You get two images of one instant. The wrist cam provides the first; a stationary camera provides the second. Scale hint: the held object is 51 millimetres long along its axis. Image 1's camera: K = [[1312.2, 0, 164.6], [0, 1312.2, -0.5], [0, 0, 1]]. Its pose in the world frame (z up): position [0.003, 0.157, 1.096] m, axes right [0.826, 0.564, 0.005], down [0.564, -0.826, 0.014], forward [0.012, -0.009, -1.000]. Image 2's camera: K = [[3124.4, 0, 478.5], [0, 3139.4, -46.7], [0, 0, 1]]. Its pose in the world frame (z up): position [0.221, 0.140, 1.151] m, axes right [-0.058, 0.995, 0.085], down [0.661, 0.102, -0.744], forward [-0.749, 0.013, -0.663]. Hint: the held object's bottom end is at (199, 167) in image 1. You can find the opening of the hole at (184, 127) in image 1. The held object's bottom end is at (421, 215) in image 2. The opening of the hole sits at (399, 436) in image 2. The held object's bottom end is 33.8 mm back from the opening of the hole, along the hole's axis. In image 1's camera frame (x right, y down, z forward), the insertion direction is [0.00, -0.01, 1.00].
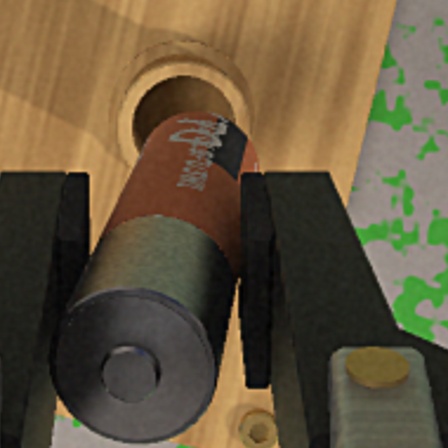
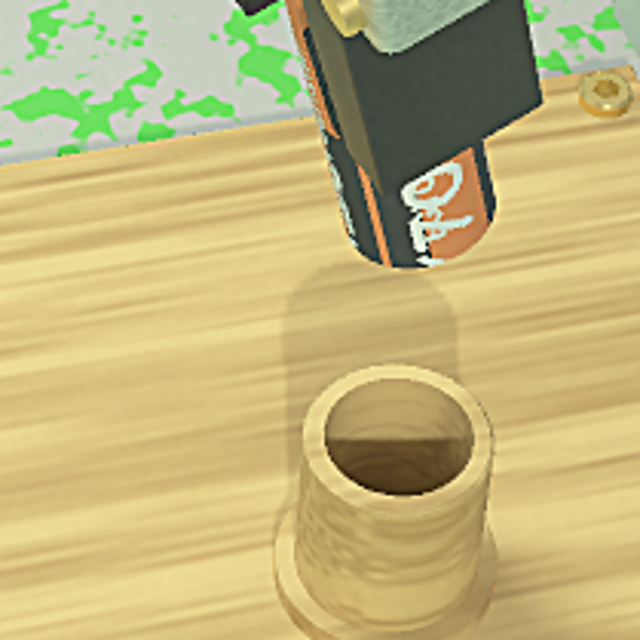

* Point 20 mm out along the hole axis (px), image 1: (186, 144)
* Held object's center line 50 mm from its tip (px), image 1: (131, 368)
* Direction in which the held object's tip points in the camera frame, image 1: [0.14, -0.21, 0.97]
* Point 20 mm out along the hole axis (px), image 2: (413, 302)
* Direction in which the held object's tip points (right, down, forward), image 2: [0.16, 0.75, 0.64]
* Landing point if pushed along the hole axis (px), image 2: (396, 448)
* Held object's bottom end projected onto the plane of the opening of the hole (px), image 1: (192, 134)
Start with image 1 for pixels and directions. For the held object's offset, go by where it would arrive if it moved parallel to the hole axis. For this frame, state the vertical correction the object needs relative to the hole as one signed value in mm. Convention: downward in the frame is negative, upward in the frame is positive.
+1.0 mm
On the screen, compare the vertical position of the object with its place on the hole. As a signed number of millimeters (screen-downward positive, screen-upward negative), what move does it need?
-1.0 mm
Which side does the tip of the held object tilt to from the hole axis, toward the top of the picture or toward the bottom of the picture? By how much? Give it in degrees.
Up, 11°
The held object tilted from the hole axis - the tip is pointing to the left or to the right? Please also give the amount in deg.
Right, 8°
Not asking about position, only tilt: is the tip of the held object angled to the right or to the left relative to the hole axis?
Right
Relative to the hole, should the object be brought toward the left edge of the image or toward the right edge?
It should be brought toward the left edge.
